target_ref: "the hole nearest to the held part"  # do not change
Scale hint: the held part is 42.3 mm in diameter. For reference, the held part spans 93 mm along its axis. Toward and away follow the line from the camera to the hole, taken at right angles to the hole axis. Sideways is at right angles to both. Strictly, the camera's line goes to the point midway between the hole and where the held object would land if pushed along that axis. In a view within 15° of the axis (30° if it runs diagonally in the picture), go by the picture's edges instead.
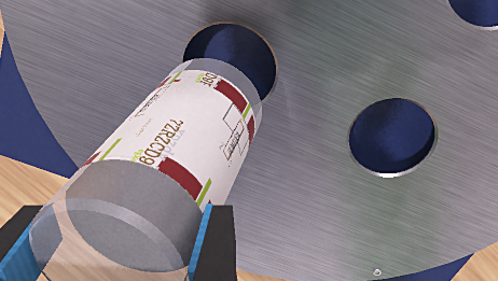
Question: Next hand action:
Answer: Tilt the held part's rear end 7 deg right and 4 deg toward the camera, pivoting on its leading end. Move the held part 1 mm right. Then slide it straight in.
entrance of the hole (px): [229, 70]
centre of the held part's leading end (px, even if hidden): [213, 103]
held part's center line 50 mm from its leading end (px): [168, 171]
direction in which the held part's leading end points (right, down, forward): [0.14, -0.51, 0.85]
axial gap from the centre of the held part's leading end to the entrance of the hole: 37 mm
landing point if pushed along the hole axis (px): [226, 70]
